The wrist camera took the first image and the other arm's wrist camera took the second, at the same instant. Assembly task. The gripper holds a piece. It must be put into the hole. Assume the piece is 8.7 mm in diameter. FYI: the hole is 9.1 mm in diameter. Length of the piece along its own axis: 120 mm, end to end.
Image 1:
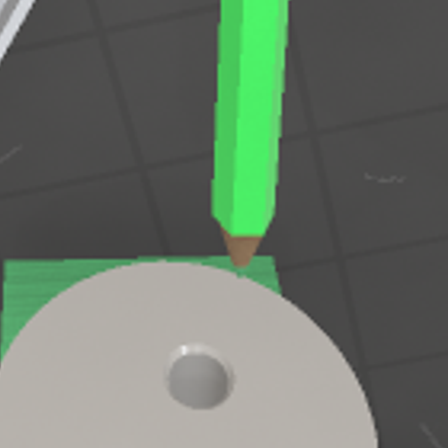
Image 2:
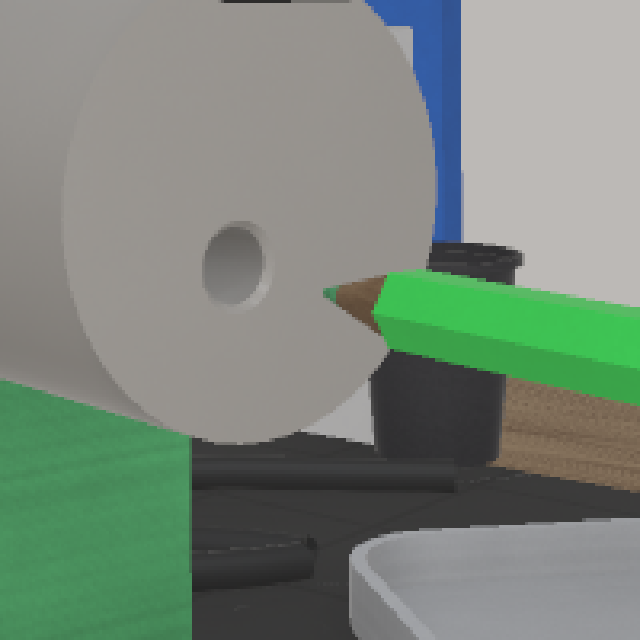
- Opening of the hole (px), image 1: (198, 375)
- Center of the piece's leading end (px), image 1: (239, 275)
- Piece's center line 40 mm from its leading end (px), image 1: (252, 48)
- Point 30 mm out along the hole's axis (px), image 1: (204, 228)
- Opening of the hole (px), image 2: (238, 266)
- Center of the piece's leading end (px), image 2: (325, 292)
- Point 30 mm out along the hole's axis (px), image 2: (422, 299)
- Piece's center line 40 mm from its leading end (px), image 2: (632, 354)
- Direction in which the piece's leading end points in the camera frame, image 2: [-0.58, -0.04, 0.81]
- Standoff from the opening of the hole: 21.0 mm
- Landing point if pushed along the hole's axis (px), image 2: (202, 269)
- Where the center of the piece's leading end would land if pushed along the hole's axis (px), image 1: (233, 376)
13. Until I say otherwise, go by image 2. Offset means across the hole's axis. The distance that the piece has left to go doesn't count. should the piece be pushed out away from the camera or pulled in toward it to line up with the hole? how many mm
pushed out away from the camera, 5.2 mm
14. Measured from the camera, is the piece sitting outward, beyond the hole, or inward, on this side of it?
Inward
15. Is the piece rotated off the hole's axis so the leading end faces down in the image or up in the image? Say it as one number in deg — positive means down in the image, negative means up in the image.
-0.7
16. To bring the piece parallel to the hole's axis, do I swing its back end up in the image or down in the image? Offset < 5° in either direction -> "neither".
neither
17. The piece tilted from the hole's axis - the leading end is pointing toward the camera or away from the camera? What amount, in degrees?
Toward, 0.2°
